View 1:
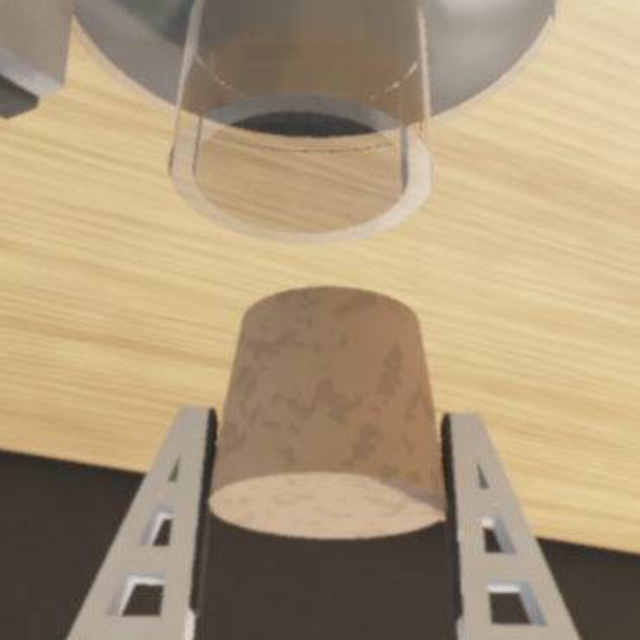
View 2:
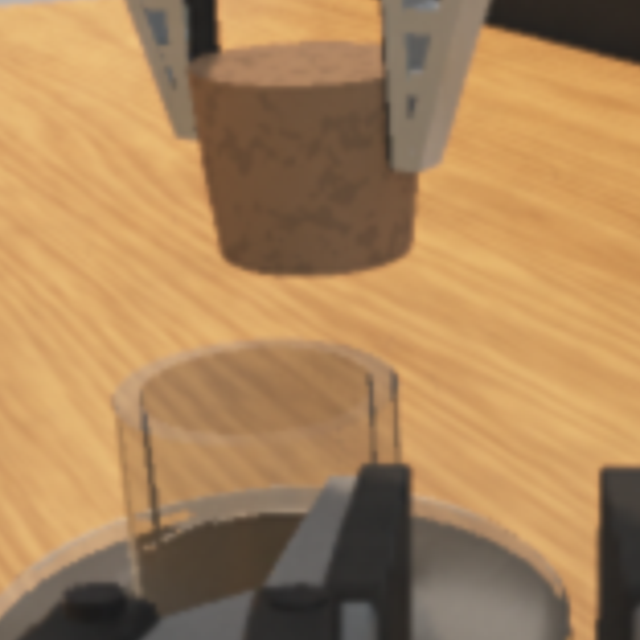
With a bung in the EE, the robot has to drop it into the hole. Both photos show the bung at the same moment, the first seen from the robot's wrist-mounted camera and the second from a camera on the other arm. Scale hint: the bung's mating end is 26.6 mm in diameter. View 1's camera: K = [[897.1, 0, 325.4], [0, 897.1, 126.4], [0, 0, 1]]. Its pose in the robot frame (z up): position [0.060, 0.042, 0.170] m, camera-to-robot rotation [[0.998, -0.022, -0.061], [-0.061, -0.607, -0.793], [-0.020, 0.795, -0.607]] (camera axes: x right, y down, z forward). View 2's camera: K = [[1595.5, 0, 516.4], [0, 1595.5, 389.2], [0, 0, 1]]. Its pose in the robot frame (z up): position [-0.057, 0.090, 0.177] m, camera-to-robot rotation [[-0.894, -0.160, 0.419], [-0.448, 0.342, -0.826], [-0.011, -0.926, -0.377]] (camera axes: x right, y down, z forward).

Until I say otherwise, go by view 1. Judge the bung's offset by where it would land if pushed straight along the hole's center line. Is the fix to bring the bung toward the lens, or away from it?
Toward the lens, 18 mm.
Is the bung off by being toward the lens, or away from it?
Away from the lens, 18 mm.
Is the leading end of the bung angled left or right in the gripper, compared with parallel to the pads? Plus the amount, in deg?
0°
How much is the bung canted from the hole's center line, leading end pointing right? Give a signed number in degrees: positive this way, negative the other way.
0
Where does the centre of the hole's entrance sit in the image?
[300, 178]
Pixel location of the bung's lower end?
[330, 327]
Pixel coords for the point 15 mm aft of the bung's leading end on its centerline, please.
[328, 439]
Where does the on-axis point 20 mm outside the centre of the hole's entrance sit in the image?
[294, 325]
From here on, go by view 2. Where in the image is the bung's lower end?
[317, 247]
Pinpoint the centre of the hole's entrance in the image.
[257, 387]
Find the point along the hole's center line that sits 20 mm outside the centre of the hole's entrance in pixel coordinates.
[244, 224]
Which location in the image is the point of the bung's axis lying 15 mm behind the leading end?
[310, 129]
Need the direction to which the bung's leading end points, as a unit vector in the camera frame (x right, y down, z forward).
[0.01, 0.93, 0.38]
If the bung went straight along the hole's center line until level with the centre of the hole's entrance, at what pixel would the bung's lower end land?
[322, 335]
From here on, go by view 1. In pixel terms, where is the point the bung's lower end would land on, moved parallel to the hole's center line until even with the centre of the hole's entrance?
[332, 250]
